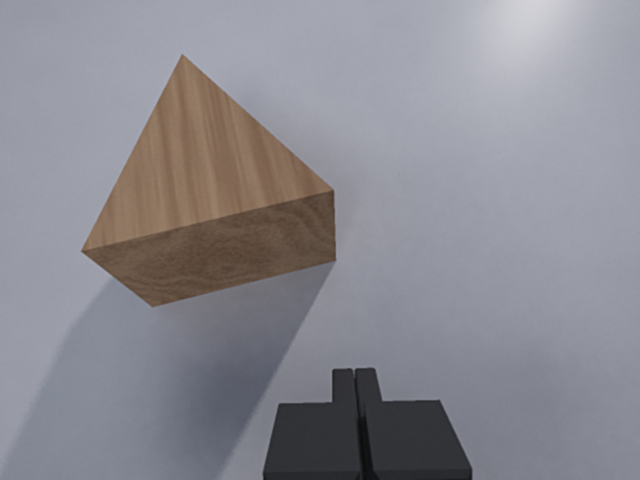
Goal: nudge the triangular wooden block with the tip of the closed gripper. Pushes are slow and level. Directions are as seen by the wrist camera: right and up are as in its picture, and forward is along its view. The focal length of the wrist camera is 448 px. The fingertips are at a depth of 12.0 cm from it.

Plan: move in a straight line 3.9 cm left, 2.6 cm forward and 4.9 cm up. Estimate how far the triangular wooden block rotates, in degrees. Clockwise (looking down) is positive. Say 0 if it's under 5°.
0

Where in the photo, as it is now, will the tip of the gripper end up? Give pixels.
(229, 225)

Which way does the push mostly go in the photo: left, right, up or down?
up

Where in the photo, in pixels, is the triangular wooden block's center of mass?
(220, 200)

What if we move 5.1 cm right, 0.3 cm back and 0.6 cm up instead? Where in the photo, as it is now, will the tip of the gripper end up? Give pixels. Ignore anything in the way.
(551, 388)

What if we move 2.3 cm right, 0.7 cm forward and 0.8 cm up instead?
(433, 369)

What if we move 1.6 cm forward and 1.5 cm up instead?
(350, 335)

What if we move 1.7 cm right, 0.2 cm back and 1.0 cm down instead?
(420, 445)
